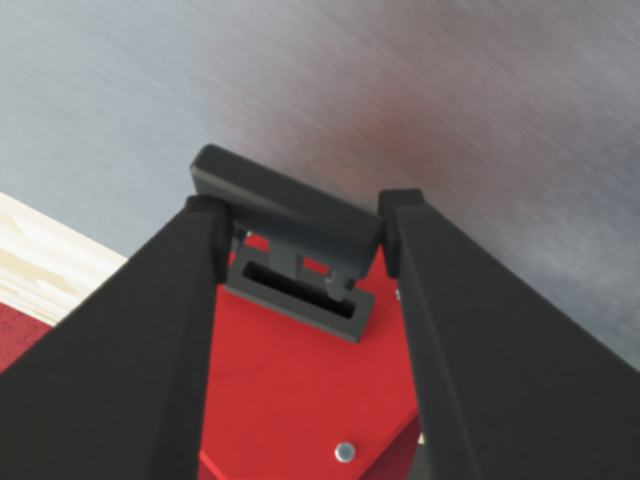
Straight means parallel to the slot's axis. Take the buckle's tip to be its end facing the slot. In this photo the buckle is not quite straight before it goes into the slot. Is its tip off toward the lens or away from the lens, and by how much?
Toward the lens, 1.8°
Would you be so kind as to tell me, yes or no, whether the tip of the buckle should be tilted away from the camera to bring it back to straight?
Yes
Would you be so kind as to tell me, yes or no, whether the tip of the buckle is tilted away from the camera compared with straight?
No
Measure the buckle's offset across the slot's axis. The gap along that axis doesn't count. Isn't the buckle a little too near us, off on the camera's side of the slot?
Yes
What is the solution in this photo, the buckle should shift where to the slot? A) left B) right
B
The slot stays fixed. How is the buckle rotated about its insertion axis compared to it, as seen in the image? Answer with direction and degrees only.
clockwise 2.6 degrees
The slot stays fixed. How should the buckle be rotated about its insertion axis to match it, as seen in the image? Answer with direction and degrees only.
counterclockwise 2.6 degrees
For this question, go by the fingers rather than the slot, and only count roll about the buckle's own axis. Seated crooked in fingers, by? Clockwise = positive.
+27.2°
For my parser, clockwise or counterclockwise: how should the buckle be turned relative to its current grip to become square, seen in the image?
counterclockwise
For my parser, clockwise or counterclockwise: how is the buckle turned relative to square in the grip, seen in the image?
clockwise
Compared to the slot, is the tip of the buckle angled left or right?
Left.
